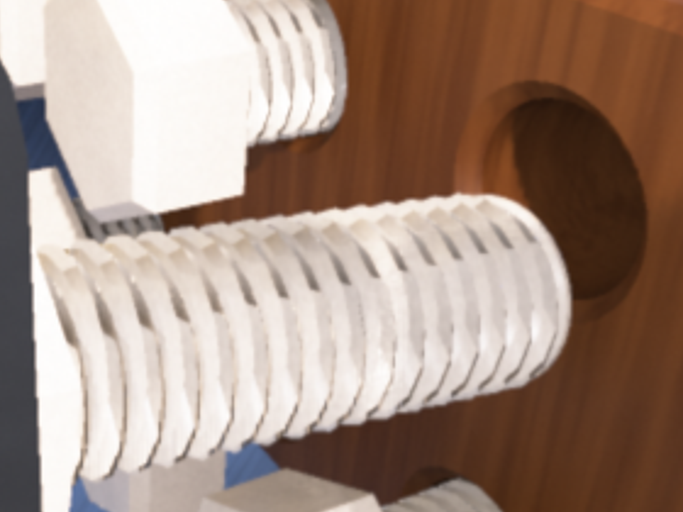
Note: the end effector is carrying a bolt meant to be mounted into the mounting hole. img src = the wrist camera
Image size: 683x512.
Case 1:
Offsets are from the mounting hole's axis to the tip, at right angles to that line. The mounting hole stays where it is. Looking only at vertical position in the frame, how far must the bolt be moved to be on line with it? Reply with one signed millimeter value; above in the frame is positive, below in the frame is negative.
+7 mm
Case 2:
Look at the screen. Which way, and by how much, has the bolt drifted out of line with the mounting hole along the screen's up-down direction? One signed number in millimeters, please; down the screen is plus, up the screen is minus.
+7 mm
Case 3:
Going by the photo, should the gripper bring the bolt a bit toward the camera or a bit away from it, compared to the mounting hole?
A bit toward the camera, 5 mm.
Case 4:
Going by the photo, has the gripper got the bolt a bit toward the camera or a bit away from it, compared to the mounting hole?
A bit away from the camera, 5 mm.
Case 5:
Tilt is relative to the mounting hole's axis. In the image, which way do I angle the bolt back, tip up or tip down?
Tip up
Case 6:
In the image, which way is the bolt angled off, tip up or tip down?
Tip down
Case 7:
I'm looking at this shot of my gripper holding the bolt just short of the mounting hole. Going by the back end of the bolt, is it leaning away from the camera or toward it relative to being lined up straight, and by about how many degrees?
Toward the camera, 4°
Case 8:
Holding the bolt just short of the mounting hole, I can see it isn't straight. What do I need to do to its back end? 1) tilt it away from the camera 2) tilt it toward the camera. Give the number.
1
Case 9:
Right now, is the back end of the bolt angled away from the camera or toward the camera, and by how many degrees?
Toward the camera, 4 degrees
